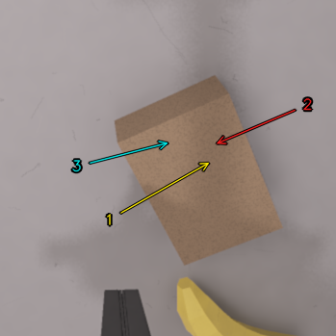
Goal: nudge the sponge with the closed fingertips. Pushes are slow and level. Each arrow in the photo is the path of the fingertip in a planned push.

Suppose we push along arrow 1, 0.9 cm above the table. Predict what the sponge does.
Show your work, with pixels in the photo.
The push goes from [120, 212] to [208, 163].
In the photo, it goes mostly right.
The center of mass is at [198, 174]. Projected to the push's height, it's at [197, 170].
The push's line passes through the center of mass.
Pushing right, through the center of mass, slides it with almost no turn.
Answer: It slides along with almost no turn.
